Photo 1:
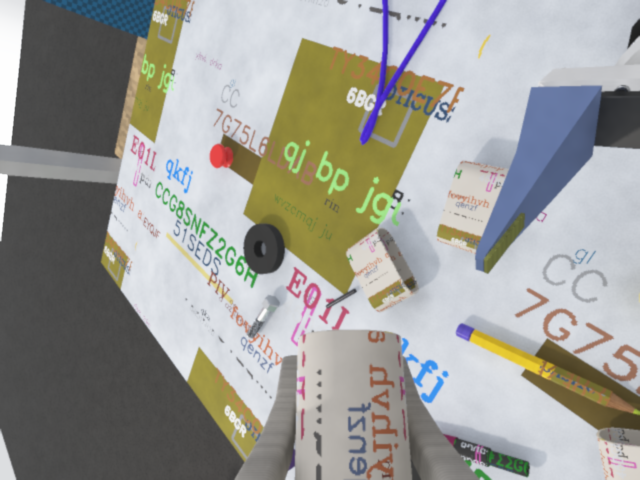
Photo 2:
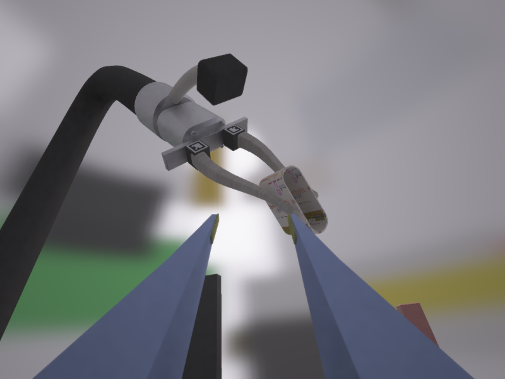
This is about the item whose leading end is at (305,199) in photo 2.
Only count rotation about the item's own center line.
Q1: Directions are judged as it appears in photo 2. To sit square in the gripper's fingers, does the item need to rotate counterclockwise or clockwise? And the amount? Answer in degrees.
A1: 0°
